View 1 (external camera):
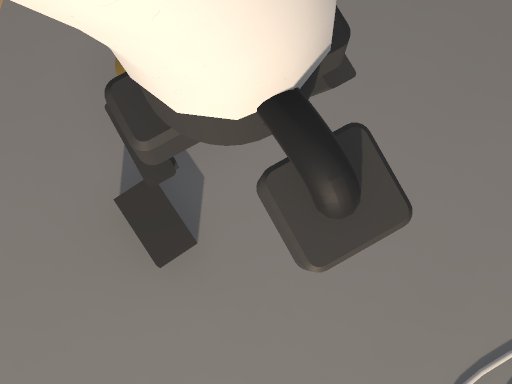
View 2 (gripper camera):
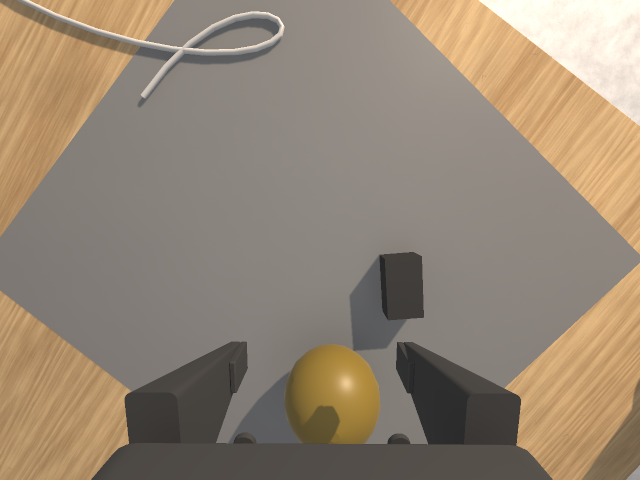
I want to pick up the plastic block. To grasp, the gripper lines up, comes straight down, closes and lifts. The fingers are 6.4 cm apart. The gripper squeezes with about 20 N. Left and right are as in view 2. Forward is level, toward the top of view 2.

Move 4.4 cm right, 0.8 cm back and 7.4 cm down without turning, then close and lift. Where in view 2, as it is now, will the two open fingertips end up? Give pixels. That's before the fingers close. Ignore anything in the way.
(338, 307) and (427, 307)

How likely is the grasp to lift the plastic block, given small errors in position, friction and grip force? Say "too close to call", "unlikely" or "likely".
likely
